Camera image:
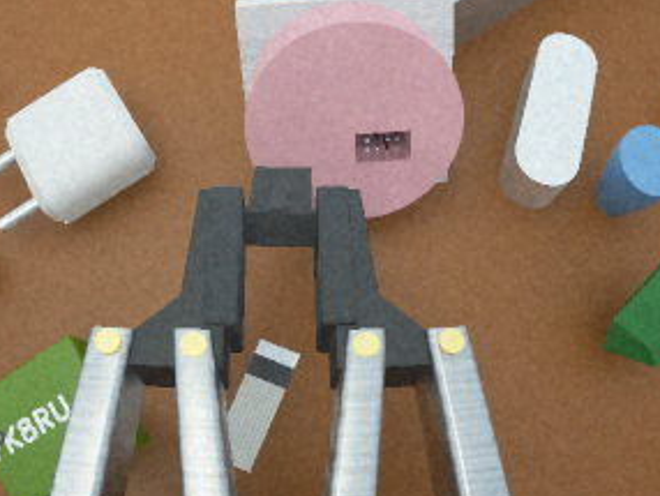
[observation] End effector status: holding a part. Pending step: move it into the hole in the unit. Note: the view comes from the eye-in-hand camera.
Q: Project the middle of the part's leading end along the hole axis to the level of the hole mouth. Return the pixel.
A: (283, 156)

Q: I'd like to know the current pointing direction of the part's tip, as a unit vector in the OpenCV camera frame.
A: [0.04, -0.37, 0.93]

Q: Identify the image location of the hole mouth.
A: (383, 147)

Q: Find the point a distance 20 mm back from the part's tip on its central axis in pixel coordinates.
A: (279, 225)

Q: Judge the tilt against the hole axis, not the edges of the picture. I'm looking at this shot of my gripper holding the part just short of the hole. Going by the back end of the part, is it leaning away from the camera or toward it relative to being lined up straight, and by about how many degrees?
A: Toward the camera, 5°

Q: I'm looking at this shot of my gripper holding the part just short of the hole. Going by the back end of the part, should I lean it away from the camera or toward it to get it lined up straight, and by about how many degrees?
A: Away from the camera, 5°

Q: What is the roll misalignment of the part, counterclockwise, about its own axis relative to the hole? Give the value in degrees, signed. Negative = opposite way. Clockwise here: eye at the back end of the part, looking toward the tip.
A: -5

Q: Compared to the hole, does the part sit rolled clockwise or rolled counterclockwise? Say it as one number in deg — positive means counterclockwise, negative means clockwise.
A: -5

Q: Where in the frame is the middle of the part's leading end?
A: (283, 181)

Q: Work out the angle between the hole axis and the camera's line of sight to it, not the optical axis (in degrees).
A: 30°
